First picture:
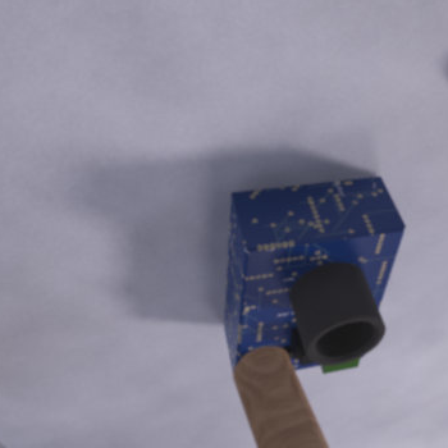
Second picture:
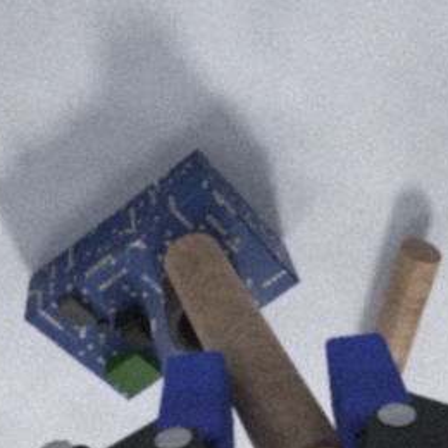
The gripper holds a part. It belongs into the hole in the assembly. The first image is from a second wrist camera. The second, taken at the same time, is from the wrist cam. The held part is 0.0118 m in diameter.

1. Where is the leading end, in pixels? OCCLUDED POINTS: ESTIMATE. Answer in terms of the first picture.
(259, 364)
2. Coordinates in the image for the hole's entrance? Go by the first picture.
(346, 342)
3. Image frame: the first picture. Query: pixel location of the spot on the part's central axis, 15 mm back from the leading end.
(285, 428)
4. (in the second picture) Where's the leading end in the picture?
(191, 256)
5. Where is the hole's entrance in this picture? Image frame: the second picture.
(210, 326)
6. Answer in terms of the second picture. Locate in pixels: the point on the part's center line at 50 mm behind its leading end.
(292, 436)
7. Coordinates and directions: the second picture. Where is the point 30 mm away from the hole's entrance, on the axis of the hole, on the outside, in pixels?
(230, 426)
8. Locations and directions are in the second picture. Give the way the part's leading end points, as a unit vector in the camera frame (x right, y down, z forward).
[-0.33, -0.44, 0.83]
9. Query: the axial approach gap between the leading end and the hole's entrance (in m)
0.008 m
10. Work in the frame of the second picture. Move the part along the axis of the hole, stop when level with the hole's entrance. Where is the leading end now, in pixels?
(187, 235)
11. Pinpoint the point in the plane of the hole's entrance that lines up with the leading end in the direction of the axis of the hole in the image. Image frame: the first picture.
(252, 331)
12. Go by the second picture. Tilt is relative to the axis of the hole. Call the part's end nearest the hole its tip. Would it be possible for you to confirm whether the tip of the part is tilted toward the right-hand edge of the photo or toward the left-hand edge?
It is tilted toward the left-hand edge.
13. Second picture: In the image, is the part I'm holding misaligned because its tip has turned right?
No
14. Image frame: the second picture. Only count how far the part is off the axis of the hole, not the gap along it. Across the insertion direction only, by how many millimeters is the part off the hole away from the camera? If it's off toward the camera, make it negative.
-26 mm
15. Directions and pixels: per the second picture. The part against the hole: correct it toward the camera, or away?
away
